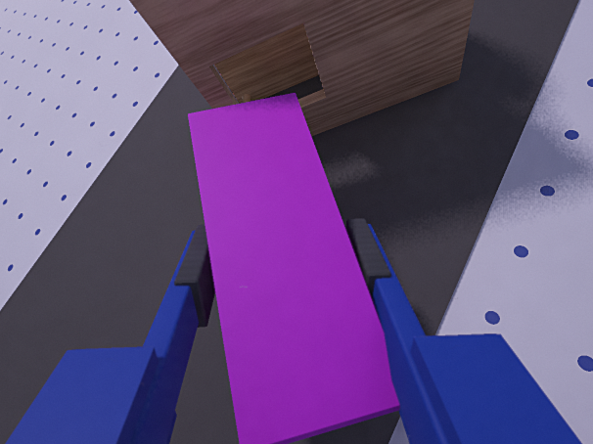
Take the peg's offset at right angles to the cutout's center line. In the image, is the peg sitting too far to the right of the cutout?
No
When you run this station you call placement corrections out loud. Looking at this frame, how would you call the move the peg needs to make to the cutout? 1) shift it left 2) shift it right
2
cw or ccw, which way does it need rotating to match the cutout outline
ccw
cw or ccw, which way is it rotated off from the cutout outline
cw
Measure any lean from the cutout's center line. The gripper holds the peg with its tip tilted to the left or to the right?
The tip is tilted to the left.
